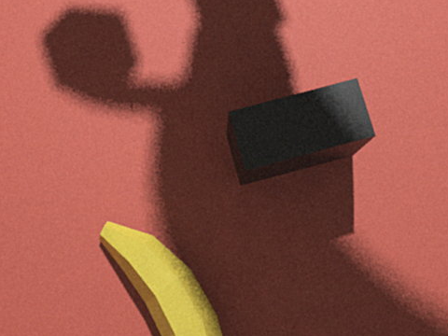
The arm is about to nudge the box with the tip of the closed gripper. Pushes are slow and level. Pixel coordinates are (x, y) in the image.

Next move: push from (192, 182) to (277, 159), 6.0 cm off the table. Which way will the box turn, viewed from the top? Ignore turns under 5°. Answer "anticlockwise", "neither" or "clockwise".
anticlockwise

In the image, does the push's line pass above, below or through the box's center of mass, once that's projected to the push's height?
Below it

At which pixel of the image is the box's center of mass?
(295, 135)
